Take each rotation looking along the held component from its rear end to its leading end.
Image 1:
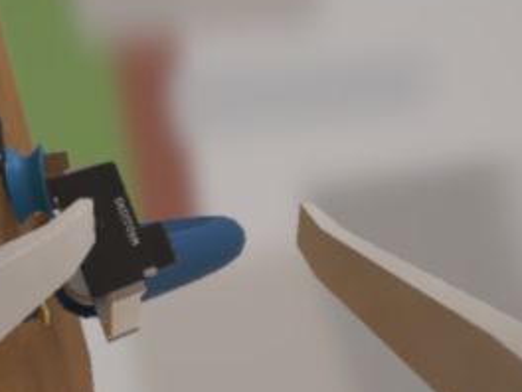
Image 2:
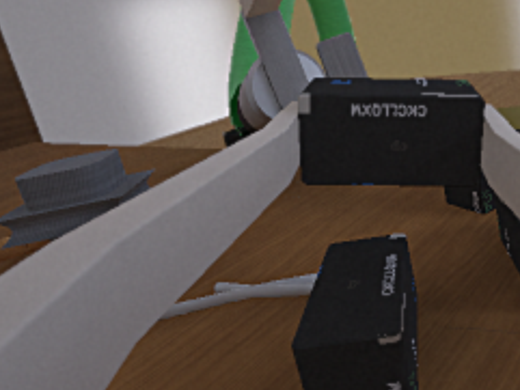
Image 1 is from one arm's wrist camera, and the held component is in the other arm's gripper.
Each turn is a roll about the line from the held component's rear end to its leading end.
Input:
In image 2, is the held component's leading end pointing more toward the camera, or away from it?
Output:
away
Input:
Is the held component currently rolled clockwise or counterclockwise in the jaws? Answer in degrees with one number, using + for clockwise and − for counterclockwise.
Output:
0
